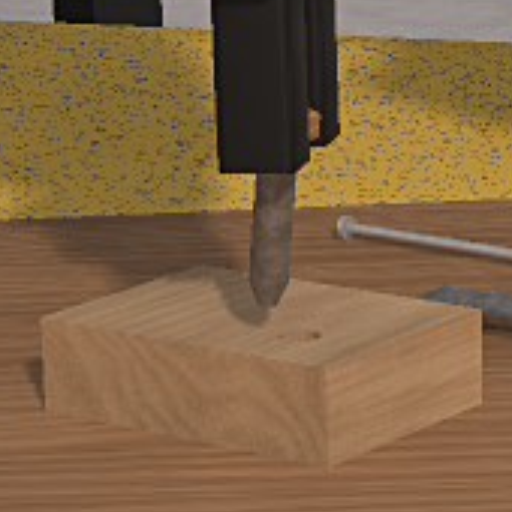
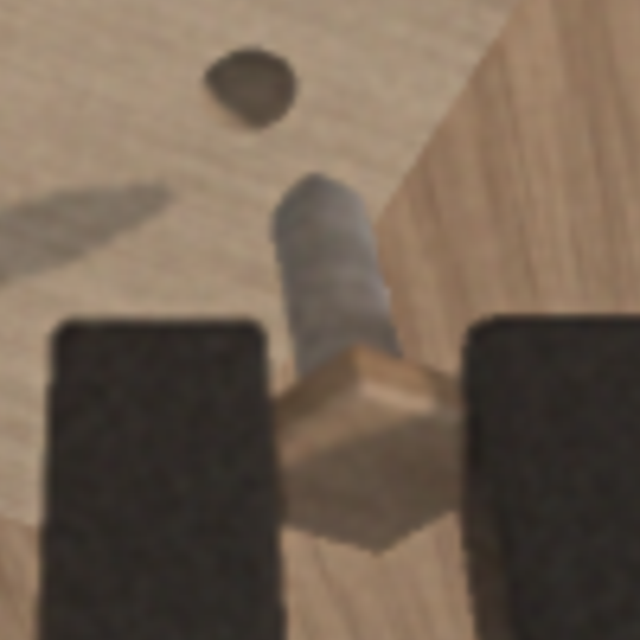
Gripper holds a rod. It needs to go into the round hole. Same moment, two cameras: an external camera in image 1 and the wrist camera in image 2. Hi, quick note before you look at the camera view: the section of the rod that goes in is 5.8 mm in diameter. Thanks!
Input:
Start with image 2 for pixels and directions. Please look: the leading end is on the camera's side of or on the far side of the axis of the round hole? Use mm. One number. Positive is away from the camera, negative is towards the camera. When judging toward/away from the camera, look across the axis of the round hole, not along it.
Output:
4

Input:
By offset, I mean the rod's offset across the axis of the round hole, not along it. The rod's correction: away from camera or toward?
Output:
Toward the camera.

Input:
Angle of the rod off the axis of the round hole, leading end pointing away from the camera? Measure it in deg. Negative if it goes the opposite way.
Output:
5.3

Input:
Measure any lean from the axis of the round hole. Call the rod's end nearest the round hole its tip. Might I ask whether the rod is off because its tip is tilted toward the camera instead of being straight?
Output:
No

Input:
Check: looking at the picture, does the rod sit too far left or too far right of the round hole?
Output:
Too far right

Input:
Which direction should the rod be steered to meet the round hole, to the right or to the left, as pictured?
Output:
It should be steered to the left.
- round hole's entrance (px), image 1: (299, 336)
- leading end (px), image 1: (267, 304)
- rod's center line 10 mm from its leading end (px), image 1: (271, 237)
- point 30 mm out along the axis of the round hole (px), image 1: (295, 135)
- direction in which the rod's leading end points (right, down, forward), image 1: [-0.04, 0.96, 0.27]
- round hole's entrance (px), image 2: (248, 90)
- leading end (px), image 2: (313, 193)
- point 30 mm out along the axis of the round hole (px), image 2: (288, 401)
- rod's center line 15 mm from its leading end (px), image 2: (340, 325)
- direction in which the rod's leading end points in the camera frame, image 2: [0.01, -0.61, 0.79]
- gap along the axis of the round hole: 6 mm
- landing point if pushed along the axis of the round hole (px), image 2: (305, 142)
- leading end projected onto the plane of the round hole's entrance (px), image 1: (268, 341)
